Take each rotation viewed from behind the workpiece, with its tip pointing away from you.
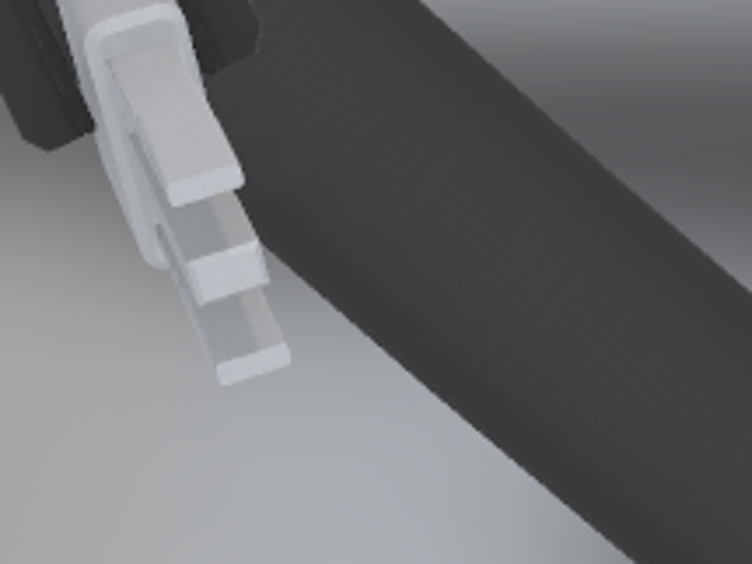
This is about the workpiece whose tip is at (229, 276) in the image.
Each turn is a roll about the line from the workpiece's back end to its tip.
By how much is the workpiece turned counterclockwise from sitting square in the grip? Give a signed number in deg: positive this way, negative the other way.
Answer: +9
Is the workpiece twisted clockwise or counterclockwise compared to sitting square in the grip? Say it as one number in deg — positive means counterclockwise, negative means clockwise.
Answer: +9
